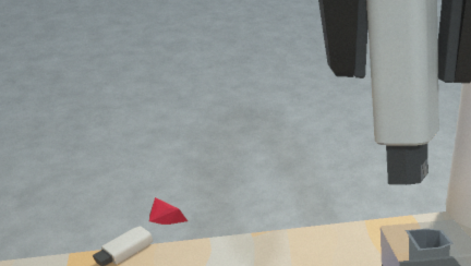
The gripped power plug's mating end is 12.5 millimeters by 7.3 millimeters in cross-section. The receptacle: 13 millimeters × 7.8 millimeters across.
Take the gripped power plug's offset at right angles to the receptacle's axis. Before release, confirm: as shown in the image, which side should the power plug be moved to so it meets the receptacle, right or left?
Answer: Right
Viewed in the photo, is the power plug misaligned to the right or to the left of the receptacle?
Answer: Left
